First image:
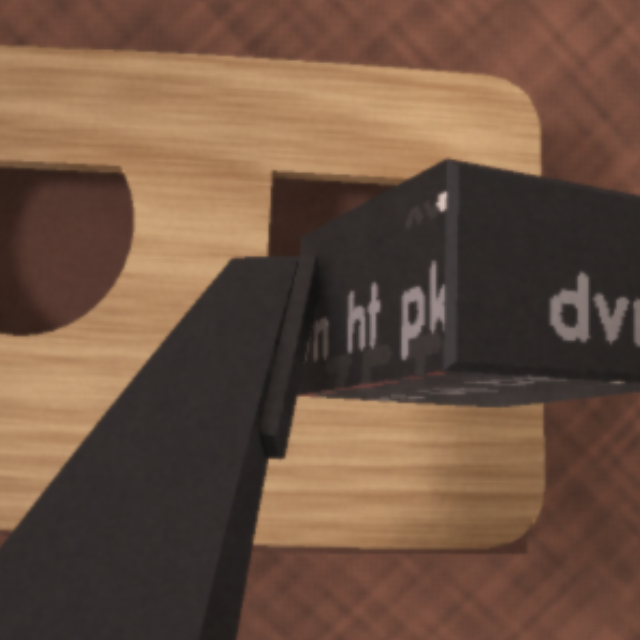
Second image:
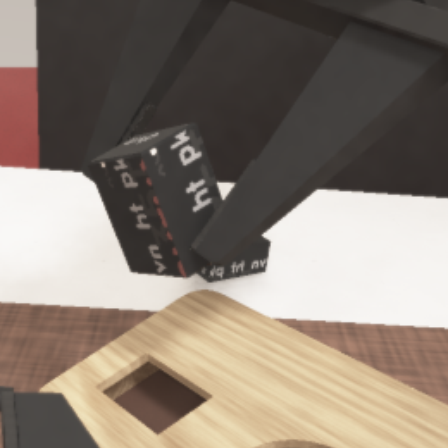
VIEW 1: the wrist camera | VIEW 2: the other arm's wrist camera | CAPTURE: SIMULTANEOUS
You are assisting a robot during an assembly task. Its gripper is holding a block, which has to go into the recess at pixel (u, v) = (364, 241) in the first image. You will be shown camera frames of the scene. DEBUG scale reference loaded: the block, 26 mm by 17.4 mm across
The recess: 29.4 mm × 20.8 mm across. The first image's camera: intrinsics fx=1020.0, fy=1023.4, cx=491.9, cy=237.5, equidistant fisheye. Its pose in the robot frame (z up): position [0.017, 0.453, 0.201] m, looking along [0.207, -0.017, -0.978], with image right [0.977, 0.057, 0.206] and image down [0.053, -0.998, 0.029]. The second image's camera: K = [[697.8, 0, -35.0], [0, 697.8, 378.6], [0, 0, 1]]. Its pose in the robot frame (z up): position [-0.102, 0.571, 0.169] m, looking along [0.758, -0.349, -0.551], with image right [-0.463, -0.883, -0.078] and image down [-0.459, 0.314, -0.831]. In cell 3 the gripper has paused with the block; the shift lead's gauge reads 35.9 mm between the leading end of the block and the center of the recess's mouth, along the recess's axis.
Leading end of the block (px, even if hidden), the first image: (400, 327)
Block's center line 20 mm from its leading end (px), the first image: (492, 302)
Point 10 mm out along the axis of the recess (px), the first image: (370, 225)
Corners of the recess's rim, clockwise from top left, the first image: (272, 170), (459, 181), (458, 313), (264, 304)
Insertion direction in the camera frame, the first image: [-0.21, 0.24, 0.95]
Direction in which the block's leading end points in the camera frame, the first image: [-0.53, 0.20, 0.83]
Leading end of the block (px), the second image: (182, 261)
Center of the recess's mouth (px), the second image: (151, 391)
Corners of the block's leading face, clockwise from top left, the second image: (134, 273), (177, 246), (235, 248), (187, 278)
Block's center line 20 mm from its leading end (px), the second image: (157, 194)
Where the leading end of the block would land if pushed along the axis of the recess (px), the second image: (195, 357)
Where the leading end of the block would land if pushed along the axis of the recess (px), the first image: (370, 363)
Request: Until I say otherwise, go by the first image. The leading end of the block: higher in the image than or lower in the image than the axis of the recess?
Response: Lower
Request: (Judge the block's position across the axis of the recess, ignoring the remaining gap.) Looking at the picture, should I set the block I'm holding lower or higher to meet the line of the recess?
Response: higher
